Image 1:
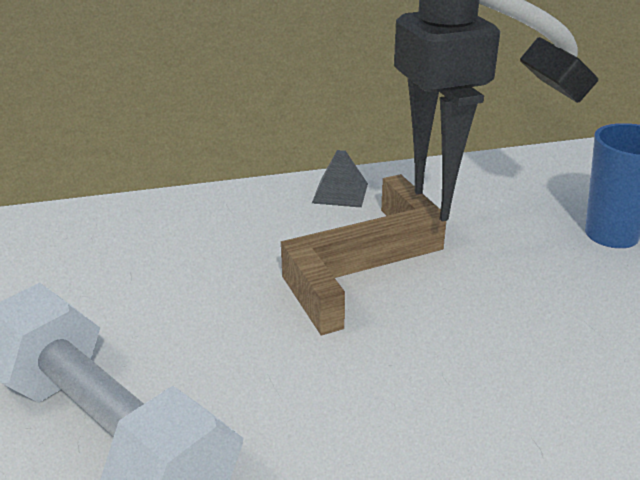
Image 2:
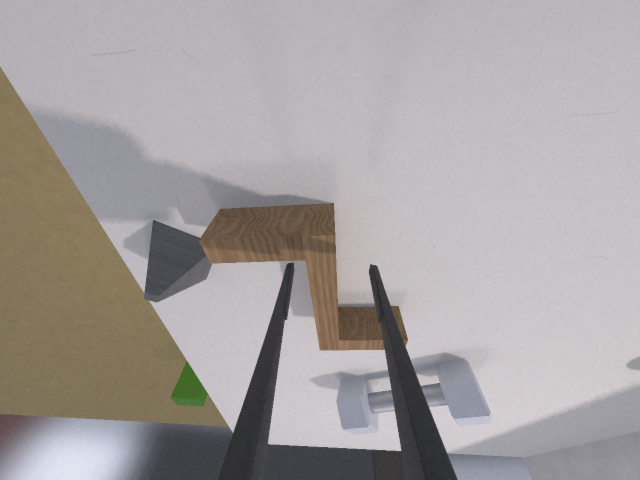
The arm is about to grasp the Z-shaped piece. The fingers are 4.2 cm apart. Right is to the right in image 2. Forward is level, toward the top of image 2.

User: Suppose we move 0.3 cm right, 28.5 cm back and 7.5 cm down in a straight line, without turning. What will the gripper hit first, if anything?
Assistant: The Z-shaped piece
